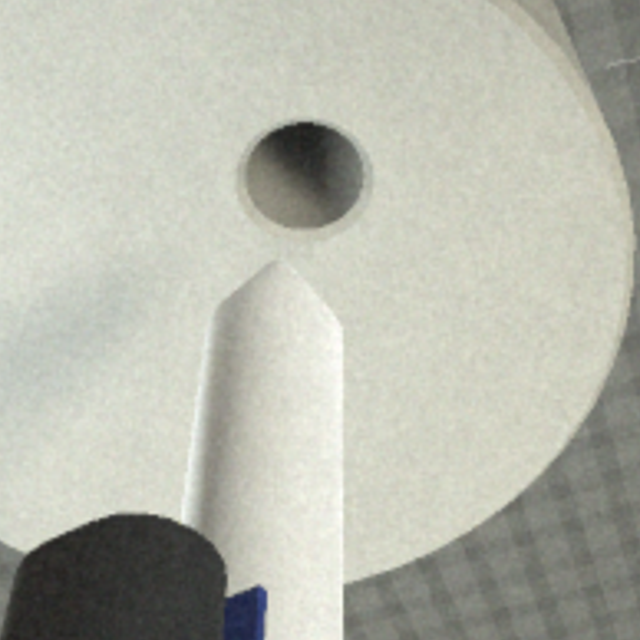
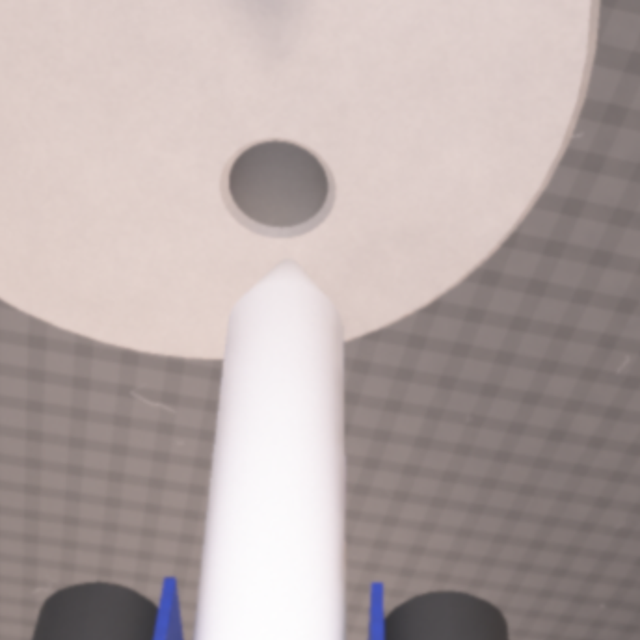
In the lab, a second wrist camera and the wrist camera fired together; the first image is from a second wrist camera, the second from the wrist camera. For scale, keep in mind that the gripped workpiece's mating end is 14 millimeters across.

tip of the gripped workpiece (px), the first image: [278, 274]
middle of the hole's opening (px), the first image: [304, 182]
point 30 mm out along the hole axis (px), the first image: [312, 323]
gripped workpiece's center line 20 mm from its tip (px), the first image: [271, 387]
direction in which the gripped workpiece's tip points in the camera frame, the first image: [0.00, -0.67, 0.74]
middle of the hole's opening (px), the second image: [278, 190]
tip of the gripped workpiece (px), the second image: [288, 270]
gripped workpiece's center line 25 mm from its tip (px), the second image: [282, 397]
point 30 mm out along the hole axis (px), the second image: [264, 324]
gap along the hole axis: 21.9 mm
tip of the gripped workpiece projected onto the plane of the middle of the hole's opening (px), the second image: [296, 176]
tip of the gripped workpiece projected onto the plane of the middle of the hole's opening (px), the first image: [276, 175]
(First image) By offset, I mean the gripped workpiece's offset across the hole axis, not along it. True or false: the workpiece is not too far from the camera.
True
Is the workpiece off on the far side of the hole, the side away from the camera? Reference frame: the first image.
No
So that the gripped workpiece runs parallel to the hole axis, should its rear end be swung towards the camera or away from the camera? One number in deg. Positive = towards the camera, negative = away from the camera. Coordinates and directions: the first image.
0
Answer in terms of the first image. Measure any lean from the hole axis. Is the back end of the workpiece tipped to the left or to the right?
left
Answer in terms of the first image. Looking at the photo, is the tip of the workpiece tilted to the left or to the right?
To the right.
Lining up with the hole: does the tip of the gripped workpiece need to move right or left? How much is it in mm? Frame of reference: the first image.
3.4 mm right
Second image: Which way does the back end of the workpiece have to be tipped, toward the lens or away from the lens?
Away from the lens
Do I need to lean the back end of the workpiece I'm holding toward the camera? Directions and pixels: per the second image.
No.
